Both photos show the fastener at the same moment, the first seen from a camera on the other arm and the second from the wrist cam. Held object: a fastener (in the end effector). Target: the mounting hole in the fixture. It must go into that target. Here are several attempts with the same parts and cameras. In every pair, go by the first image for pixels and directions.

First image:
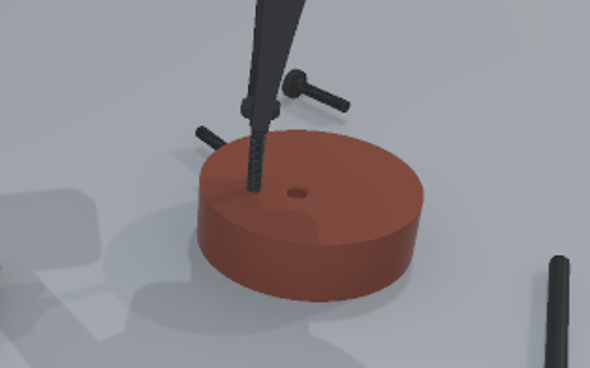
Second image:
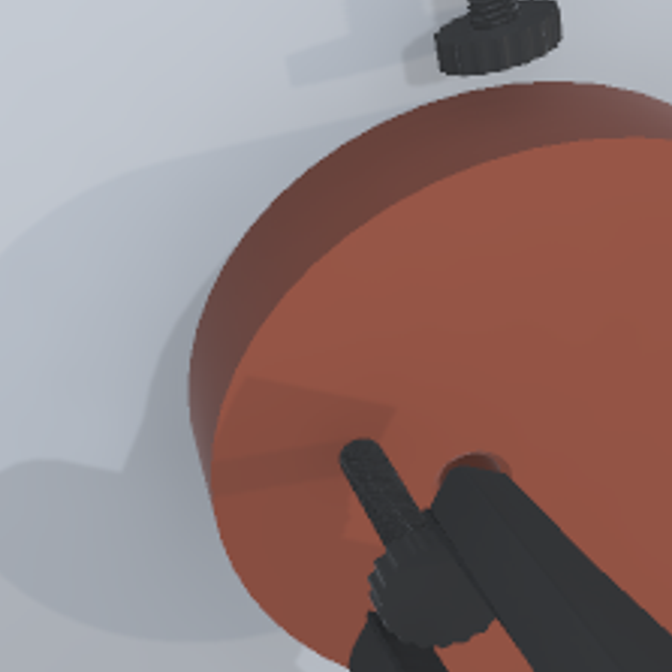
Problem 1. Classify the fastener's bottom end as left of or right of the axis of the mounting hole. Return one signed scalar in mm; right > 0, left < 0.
-10.9

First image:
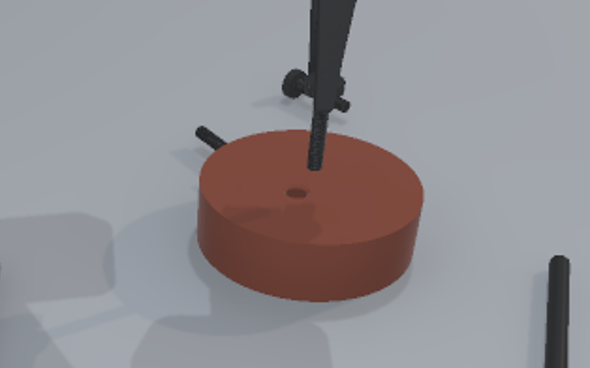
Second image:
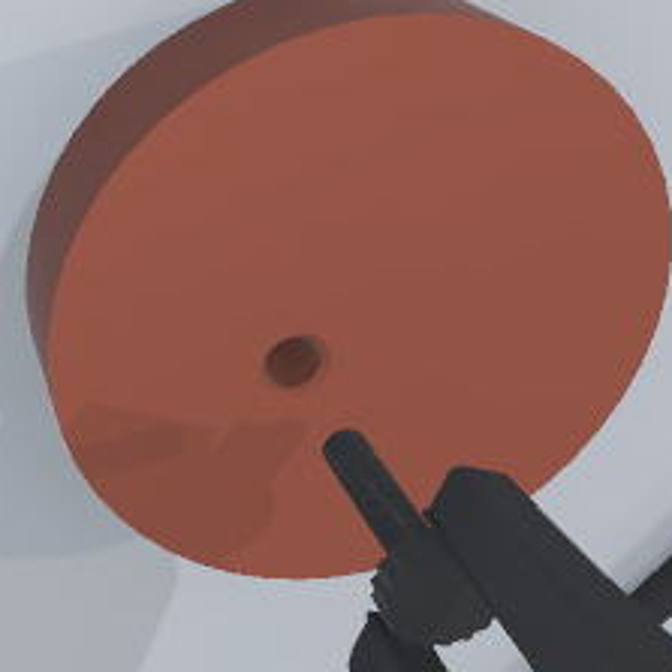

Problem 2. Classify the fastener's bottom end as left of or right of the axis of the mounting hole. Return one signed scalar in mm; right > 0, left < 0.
3.7

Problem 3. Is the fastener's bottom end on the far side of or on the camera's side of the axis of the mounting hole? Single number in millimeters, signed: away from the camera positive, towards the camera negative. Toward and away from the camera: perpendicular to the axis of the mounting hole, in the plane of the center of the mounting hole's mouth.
-2.7

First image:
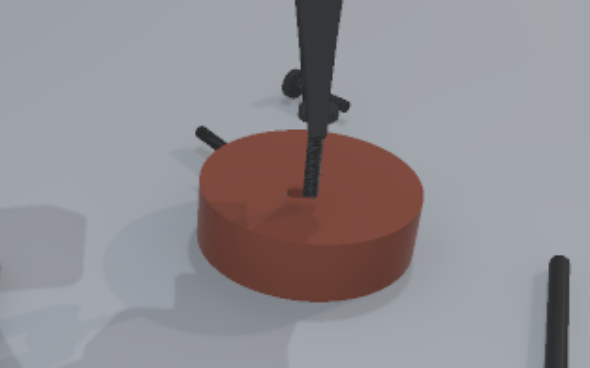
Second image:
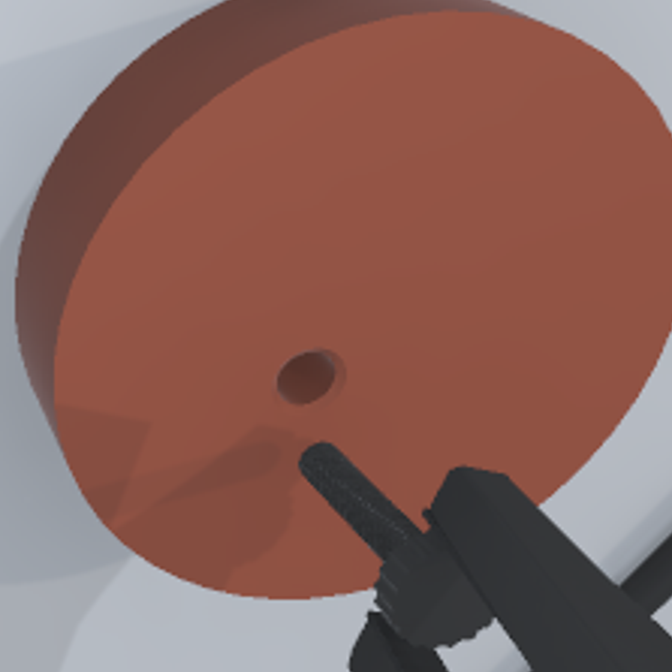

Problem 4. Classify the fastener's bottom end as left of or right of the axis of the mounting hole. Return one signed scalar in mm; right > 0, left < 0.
3.4

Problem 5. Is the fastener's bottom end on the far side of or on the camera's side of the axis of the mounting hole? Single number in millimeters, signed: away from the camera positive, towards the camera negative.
-5.9

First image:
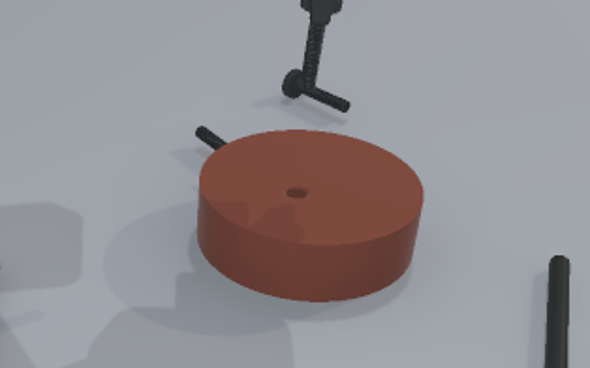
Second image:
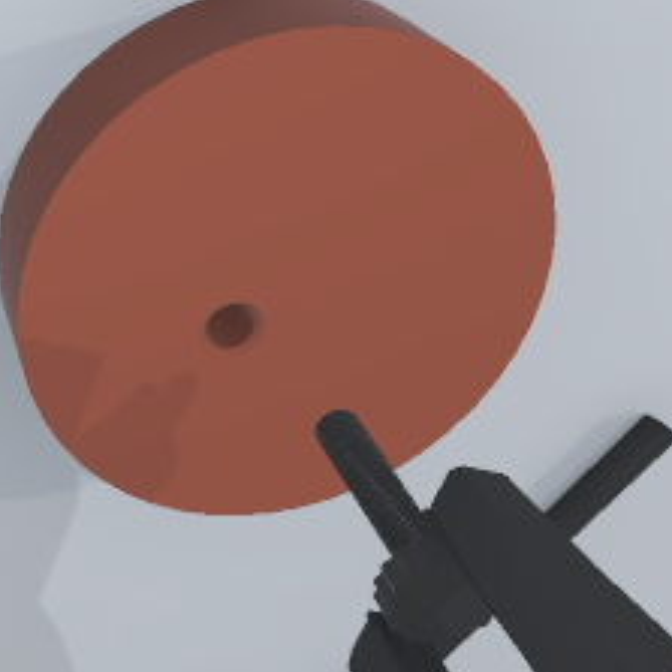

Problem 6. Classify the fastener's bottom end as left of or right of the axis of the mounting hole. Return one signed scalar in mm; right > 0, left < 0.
-0.3

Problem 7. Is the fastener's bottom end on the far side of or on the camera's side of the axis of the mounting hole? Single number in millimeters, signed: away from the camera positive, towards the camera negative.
4.1

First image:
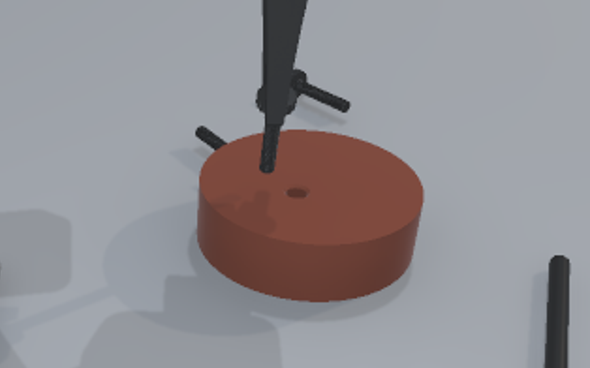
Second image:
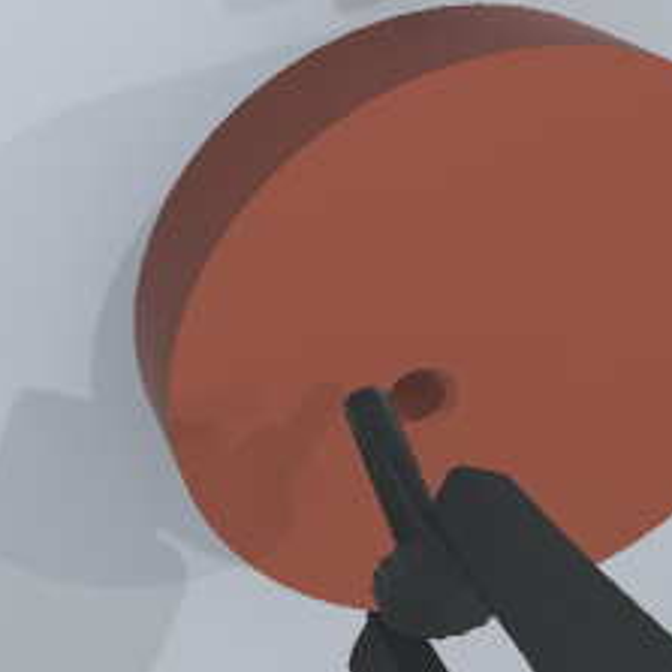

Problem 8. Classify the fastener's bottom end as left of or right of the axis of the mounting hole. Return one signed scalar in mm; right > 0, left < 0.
-8.1

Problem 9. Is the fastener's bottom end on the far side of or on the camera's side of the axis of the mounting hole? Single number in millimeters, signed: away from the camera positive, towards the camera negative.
0.1
